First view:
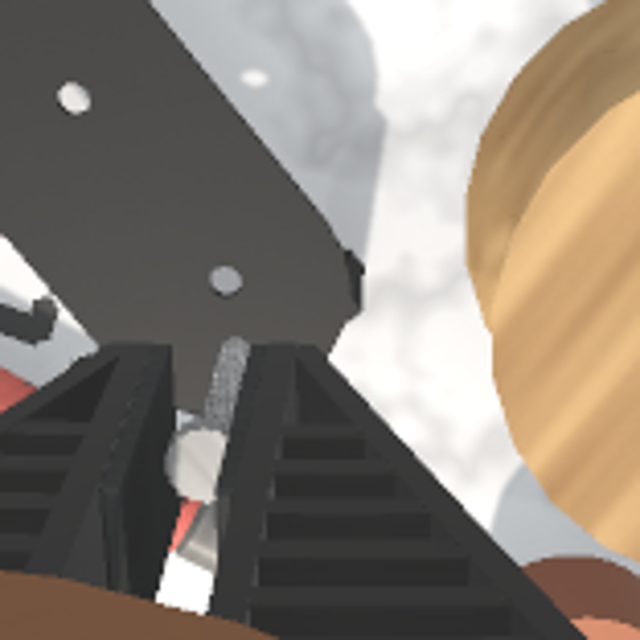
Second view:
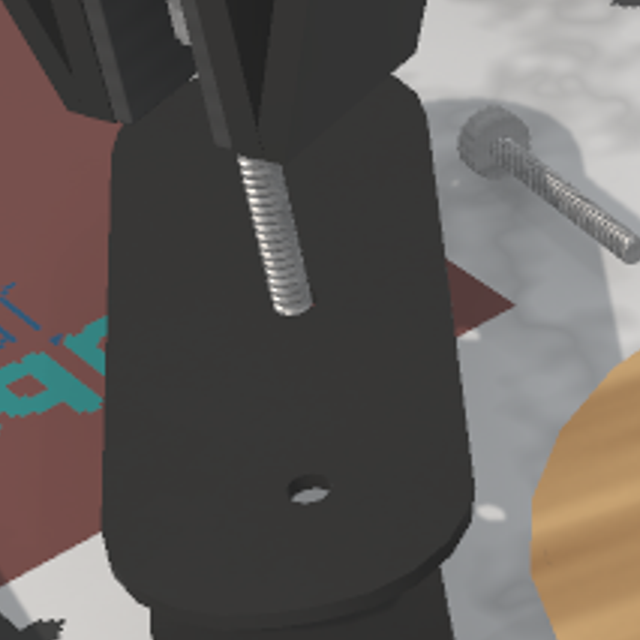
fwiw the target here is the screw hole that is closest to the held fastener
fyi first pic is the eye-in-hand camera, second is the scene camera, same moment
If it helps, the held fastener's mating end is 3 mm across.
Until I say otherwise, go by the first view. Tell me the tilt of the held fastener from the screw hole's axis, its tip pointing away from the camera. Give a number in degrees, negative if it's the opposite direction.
0
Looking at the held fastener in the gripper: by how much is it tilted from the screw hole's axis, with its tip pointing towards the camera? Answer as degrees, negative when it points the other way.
0
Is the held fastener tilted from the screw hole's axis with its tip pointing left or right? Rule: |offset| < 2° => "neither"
neither
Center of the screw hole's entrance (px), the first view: [225, 282]
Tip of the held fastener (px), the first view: [236, 350]
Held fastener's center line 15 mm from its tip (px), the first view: [220, 411]
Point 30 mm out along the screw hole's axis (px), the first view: [198, 392]
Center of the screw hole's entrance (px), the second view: [308, 488]
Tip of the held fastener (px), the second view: [293, 305]
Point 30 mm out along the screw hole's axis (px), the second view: [237, 179]
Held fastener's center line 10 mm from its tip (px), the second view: [267, 194]
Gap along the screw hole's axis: 19.4 mm
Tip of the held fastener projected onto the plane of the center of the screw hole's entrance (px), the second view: [336, 498]
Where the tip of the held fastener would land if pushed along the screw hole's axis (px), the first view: [249, 283]
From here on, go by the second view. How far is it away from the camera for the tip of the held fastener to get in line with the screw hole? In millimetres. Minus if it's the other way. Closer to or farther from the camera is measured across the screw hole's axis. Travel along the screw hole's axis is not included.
2.0
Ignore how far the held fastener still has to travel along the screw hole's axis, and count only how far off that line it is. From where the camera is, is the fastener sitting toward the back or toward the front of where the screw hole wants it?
front
